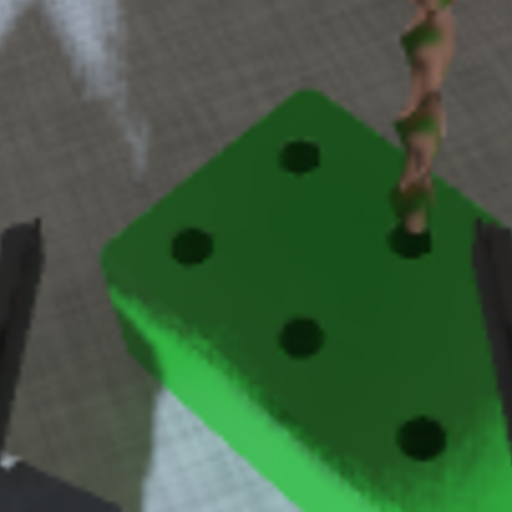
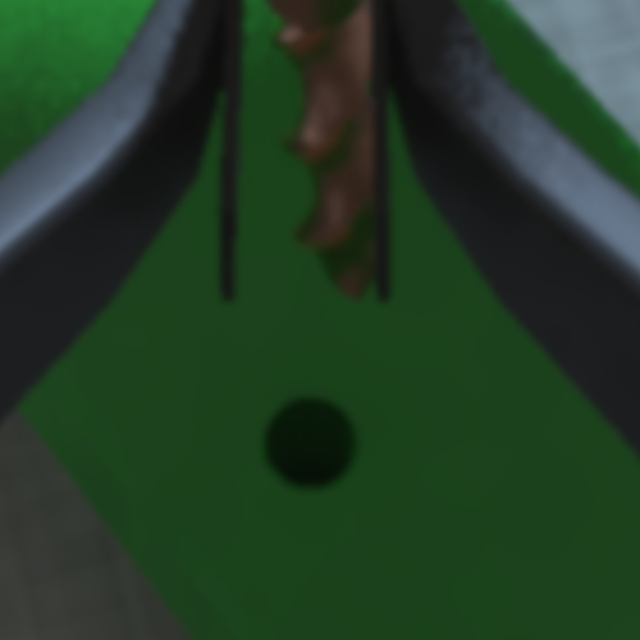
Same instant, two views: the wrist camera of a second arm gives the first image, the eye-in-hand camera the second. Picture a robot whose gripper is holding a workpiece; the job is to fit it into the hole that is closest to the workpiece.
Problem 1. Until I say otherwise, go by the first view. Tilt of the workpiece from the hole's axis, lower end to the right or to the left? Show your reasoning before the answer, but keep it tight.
Lower end at (408, 217)
30 mm back along its center line: (422, 84)
If it were straight, that would be at (413, 82)
The difference has a component of 9.4 px to the right
At about 7.74 px/mm, that's 9.4 / 7.74 = 1.2 mm
Its rear end leans asin(1.2 / 30) = 2° that way, so its lower end points to the left
=> Left
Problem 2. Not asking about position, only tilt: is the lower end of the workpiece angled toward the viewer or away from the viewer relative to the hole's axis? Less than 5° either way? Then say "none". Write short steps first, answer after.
If it were straight, the workpiece would be seen about 35° from end-on
It's seen about 35° from end-on
Its rear end leans 35 - 35 = 0°
=> none
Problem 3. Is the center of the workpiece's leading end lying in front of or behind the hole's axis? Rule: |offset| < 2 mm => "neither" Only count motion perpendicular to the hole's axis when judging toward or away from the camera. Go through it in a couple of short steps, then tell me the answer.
The first view: lower end at (408, 217), hole at (410, 238)
The second view: lower end at (340, 260), hole at (310, 440)
Let g be the gap along the axis, d the offset away from the first view's camera, and s the offset to the right in the first view
s ≈ -0.5 mm
In the first view it looks 3.1 mm out along the axis: 0.57 g + 0.82 d = 3.1
In the second view it looks 13.1 mm out along the axis: 0.27 g - 0.94 d + 0.21 s = 13.1
Solving: g = 18.1 mm, d = -8.8 mm
=> In front
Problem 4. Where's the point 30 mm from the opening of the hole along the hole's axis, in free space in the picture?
(415, 120)
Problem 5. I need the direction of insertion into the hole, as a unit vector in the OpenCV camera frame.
[0.06, 0.57, 0.82]
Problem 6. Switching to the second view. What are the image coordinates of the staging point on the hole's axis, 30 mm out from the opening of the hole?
(308, 319)
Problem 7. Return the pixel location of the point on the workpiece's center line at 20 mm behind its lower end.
(331, 157)
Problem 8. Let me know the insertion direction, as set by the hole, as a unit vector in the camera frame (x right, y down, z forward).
[0.00, 0.48, 0.88]
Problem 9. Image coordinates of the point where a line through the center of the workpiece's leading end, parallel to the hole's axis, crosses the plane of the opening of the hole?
(339, 336)
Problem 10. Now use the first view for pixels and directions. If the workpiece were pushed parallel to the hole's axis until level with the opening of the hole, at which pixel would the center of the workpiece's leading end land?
(405, 283)
